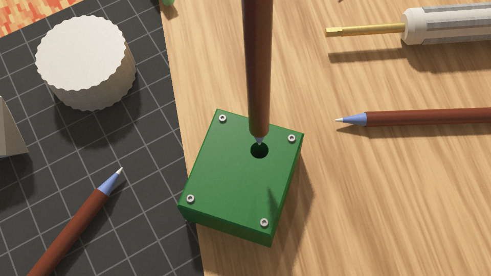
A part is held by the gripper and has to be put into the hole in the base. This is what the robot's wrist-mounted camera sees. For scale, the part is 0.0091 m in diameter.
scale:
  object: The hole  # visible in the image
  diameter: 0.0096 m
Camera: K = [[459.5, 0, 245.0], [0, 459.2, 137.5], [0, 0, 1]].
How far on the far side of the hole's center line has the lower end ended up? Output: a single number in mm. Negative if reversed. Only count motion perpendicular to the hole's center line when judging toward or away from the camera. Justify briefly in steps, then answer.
Lower end at (259,144), hole at (259,150)
Gap along the axis ≈ 17.0 mm
Pushed straight in, it lands at (259,157)
Its miss has a component of 7.2 px toward the camera
Scale that way ≈ 1.78 px/mm
Offset = 7.2 / 1.78 = 4.0 mm
Final answer: -4.0
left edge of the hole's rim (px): (250,150)
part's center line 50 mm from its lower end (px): (258,92)
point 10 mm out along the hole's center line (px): (259,142)
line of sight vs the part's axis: 23 degrees
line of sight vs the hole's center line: 23 degrees
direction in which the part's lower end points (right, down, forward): [0.03, 0.41, 0.91]
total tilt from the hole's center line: 0 degrees
